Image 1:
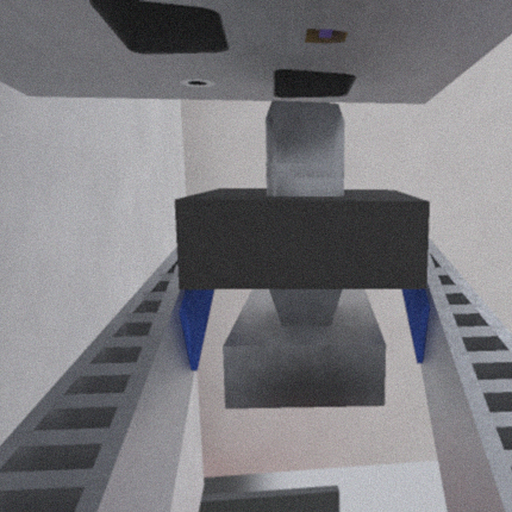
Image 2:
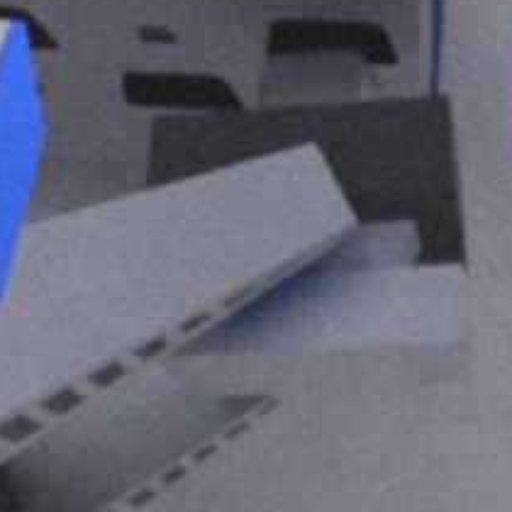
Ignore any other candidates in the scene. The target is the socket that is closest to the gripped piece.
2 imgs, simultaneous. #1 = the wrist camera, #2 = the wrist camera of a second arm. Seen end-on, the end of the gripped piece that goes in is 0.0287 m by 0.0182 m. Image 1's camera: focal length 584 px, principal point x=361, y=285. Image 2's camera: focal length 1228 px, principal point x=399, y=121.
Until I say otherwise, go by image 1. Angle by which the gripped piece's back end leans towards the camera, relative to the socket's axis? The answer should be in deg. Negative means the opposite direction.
-6
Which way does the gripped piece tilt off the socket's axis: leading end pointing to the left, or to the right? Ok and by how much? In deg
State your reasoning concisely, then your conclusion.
Leading end at x=306, y=106
50 mm back along its center line: x=307, y=303
If it were straight, that would be at x=310, y=307
The difference has a component of 3.0 px to the left
At about 3.87 px/mm, that's 3.0 / 3.87 = 0.8 mm
Its back end leans asin(0.8 / 50) = 1° that way, so its leading end points to the right
=> 1 deg right
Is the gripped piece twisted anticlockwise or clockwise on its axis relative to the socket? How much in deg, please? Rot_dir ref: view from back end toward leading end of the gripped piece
4 deg anticlockwise
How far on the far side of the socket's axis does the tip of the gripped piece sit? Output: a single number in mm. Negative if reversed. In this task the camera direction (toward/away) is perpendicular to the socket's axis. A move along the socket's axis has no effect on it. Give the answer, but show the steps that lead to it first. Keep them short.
Image 1: leading end at x=306, y=106, socket at x=312, y=85
Image 2: leading end at x=318, y=68, socket at x=330, y=42
Let g be the gap along the axis, d the offset away from image 1's camera, and s the offset to the right in image 1
s ≈ -1.8 mm
In image 1 it looks 4.8 mm out along the axis: 0.97 g + 0.22 d = 4.8
In image 2 it looks -1.9 mm across the axis (right is positive): 0.98 d - 0.18 s = -1.9
Solving: g = 5.5 mm, d = -2.3 mm
=> -2.3
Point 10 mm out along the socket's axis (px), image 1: x=313, y=126
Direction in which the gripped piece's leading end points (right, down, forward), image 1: [0.01, -0.98, -0.20]
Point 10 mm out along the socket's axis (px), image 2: x=326, y=83
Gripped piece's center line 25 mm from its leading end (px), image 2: x=320, y=174
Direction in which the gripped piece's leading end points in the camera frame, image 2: [-0.04, -0.91, 0.42]
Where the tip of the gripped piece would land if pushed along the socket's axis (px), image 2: x=321, y=46
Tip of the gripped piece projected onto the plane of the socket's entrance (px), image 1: x=305, y=83
